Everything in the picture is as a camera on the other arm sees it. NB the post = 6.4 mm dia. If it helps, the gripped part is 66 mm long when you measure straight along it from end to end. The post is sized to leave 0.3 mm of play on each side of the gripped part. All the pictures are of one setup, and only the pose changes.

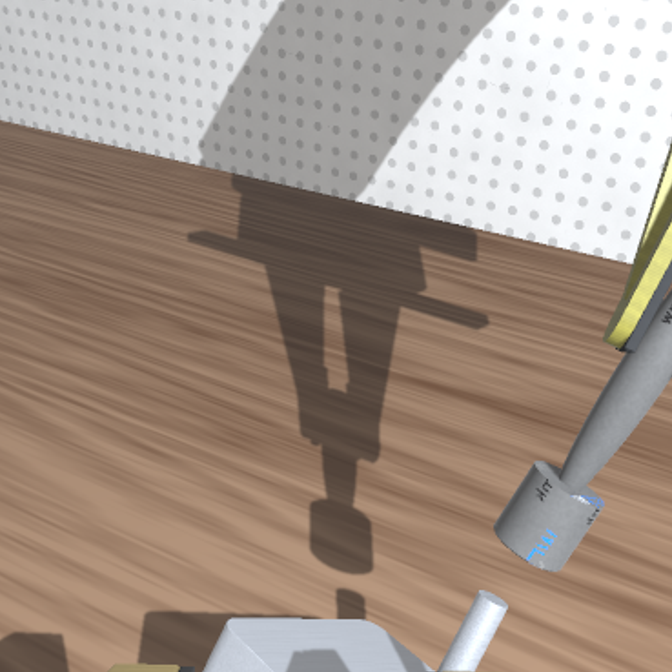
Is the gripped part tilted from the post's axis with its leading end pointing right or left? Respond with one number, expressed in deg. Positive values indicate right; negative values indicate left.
-6
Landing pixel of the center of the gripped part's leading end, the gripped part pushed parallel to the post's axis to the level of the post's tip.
[495, 606]
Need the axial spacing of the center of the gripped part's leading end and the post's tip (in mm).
12.8

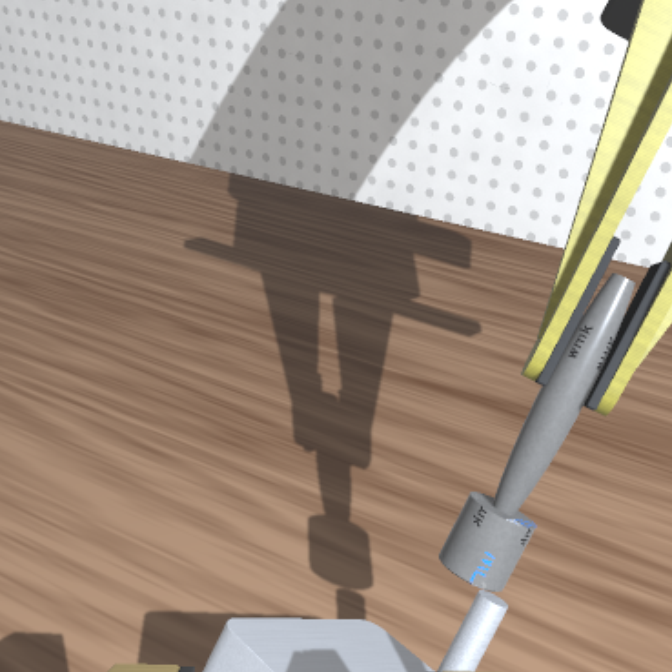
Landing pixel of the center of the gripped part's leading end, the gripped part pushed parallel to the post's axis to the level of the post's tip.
[469, 574]
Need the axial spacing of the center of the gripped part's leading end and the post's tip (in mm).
0.5
